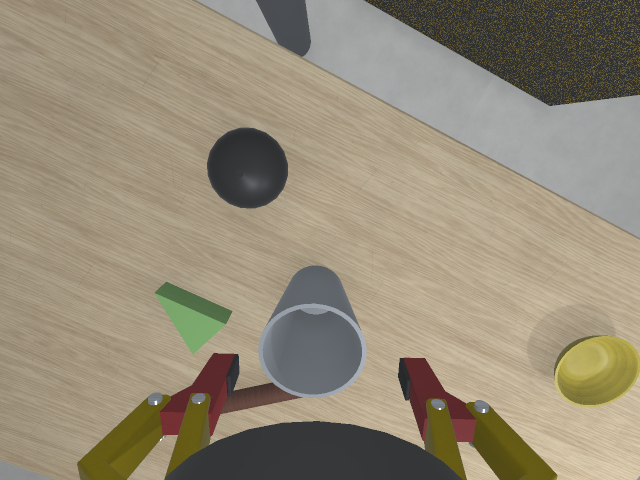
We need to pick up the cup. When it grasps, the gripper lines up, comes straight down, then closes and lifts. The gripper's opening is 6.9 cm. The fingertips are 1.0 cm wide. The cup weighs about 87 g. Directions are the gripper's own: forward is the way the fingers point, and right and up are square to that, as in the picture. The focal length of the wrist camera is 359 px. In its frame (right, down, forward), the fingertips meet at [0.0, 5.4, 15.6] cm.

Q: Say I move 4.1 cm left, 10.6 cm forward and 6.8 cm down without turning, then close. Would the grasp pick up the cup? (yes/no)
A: no

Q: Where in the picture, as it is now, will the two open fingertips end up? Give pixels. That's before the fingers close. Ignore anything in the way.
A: [220, 353] and [310, 355]

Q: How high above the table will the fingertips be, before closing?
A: 11.7 cm
